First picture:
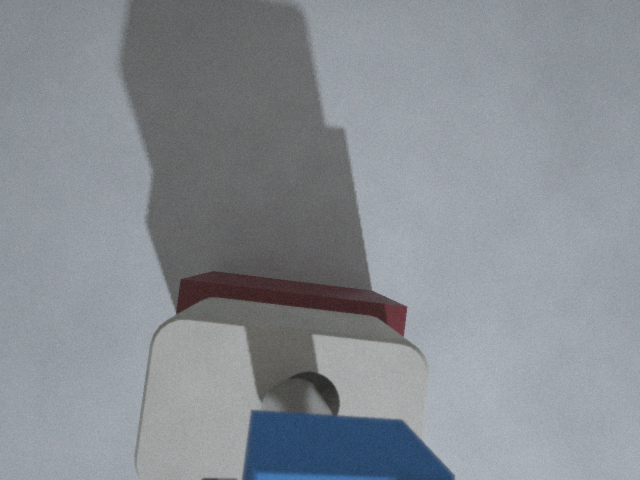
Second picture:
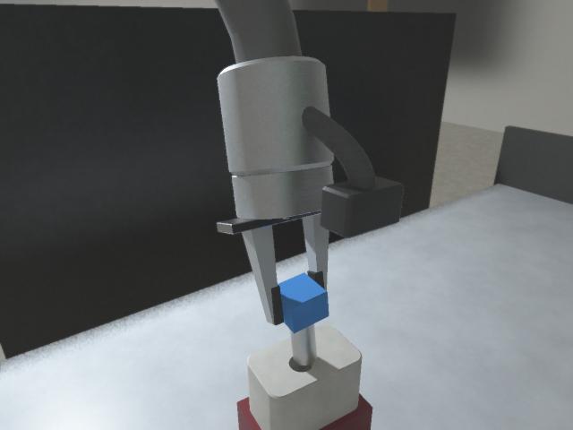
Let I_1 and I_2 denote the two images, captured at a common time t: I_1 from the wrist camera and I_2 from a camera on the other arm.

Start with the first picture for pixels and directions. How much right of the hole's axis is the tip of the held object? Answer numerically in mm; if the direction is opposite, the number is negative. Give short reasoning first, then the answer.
Tip at [292, 408], hole at [308, 403]
Gap along the axis ≈ 1.8 mm
Pushed straight in, it lands at [292, 406]
Its miss has a component of 15.7 px left
Scale that way ≈ 3.54 px/mm
Offset = 15.7 / 3.54 = 4.4 mm
So: -4.4
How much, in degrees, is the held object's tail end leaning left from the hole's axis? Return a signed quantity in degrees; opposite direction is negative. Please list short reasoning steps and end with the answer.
Tip at [292, 408]
30 mm back along its center line: [308, 459]
If it were straight, that would be at [293, 459]
The difference has a component of 14.7 px right
At about 4.77 px/mm, that's 14.7 / 4.77 = 3.1 mm
Its tail end leans asin(3.1 / 30) = 6° that way, so its tip points left
So: -6
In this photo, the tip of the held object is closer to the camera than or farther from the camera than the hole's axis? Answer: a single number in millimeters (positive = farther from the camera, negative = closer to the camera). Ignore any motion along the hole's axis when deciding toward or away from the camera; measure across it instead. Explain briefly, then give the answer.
The first picture: tip at [292, 408], hole at [308, 403]
The second picture: tip at [305, 358], hole at [301, 363]
Let g be the gap along the axis, d the offset away from the first picture's camera, and s the offset to the right in the first picture
s ≈ -4.4 mm
In the first picture it looks 0.6 mm out along the axis: 0.33 g + 0.94 d + 0.05 s = 0.6
In the second picture it looks 3.6 mm out along the axis: 0.72 g + 0.49 d - 0.48 s = 3.6
Solving: g = 1.9 mm, d = 0.2 mm
So: 0.2
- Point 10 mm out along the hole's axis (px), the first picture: [309, 417]
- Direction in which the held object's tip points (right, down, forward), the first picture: [-0.18, 0.02, 0.98]
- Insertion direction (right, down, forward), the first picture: [-0.07, 0.03, 1.00]
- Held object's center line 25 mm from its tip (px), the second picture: [302, 332]
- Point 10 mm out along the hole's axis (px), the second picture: [301, 352]
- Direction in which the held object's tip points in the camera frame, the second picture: [0.09, 0.88, 0.46]
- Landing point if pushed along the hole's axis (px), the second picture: [305, 359]
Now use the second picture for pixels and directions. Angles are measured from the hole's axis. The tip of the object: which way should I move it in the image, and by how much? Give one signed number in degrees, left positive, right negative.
5°
